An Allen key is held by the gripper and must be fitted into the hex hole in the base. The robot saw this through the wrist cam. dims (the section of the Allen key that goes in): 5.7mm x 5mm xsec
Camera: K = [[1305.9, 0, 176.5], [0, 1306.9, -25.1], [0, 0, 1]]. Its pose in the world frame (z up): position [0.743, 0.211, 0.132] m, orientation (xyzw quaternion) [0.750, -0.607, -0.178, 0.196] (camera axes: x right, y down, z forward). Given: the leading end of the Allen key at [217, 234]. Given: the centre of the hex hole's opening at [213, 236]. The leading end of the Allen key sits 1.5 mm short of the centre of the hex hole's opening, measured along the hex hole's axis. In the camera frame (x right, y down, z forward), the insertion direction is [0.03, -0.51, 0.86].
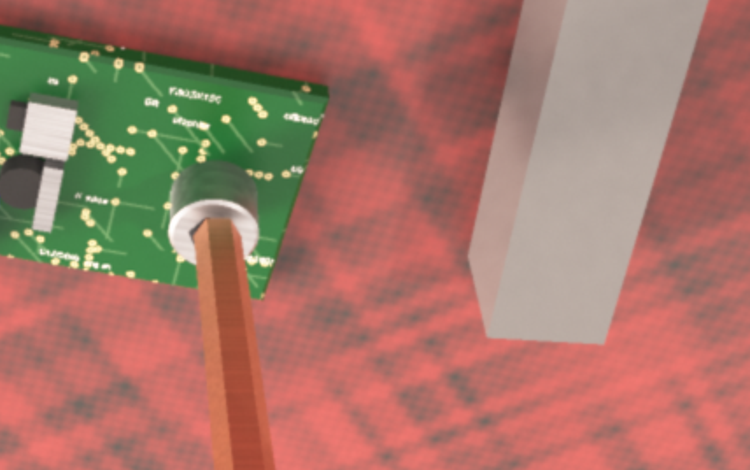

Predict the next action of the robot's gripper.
Swing the Allen key's back end 3.9 deg left and 7.7 deg farther from the camera, pivoting on its leading end. Twist it 9.4 deg clockwise, as seen from its back end. Move the Allen key 1.7 mm farther from the camera. Then guide it straight in.
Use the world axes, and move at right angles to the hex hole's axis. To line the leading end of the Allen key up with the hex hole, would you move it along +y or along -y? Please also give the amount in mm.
0.0 mm
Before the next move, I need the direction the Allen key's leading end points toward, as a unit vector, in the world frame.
[-0.14, 0.04, -0.99]
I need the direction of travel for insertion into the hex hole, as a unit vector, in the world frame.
[0.00, 0.00, -1.00]
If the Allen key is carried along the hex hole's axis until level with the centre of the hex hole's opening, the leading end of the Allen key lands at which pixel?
[217, 225]
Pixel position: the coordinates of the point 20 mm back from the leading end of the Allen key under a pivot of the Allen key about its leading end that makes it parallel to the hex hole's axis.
[216, 361]
